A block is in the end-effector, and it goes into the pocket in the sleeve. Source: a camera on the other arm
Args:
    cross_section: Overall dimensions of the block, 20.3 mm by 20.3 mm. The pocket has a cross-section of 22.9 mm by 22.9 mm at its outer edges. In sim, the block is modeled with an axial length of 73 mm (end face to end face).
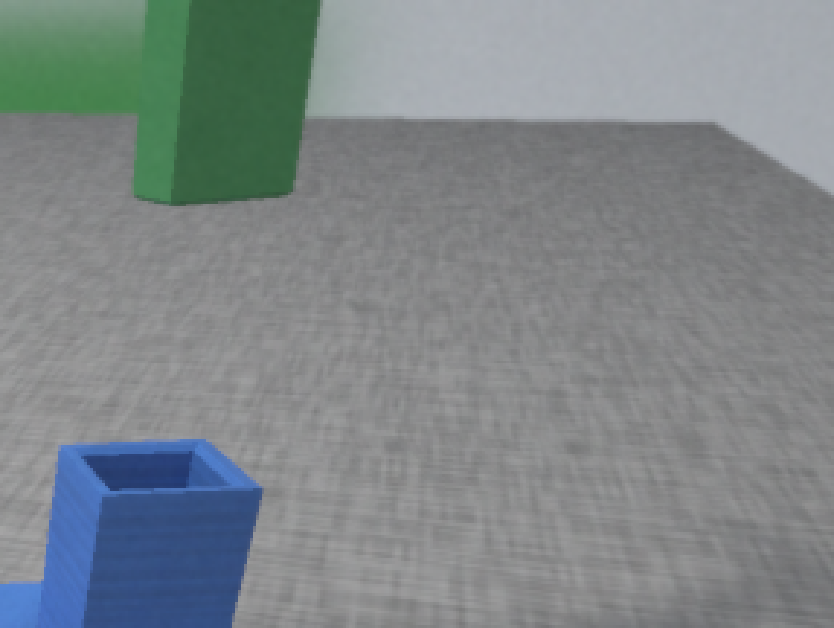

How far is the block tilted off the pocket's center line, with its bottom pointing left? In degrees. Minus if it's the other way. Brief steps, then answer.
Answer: Bottom at (209, 197)
20 mm back along its center line: (224, 57)
If it were straight, that would be at (233, 57)
The difference has a component of 9.4 px left
At about 6.53 px/mm, that's 9.4 / 6.53 = 1.4 mm
Its top leans asin(1.4 / 20) = 4° that way, so its bottom points right
Answer: -4
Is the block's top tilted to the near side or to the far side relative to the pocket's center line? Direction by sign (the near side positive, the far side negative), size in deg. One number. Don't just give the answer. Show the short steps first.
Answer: If it were straight, the block would be seen about 82° from end-on
It's seen about 85° from end-on
Its top leans 85 - 82 = 3° to the far side, so its bottom points to the near side
Answer: -3
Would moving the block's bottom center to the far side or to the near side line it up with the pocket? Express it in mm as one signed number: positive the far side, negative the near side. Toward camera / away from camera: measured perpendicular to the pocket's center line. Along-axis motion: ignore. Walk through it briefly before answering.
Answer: Bottom at (209, 197), pocket at (156, 465)
Gap along the axis ≈ 45.3 mm
Pushed straight in, it lands at (162, 463)
Its miss has a component of 2.2 px to the far side
Scale that way ≈ 1.67 px/mm
Offset = 2.2 / 1.67 = 1.3 mm
Answer: -1.3
